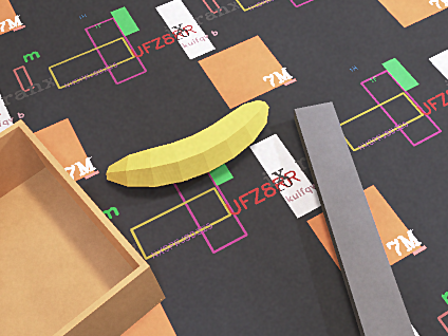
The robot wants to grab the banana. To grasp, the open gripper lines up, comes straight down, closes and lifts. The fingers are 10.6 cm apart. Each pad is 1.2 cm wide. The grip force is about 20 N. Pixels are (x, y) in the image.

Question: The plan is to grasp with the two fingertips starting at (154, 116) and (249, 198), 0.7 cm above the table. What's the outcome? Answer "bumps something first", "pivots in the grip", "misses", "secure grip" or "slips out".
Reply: secure grip
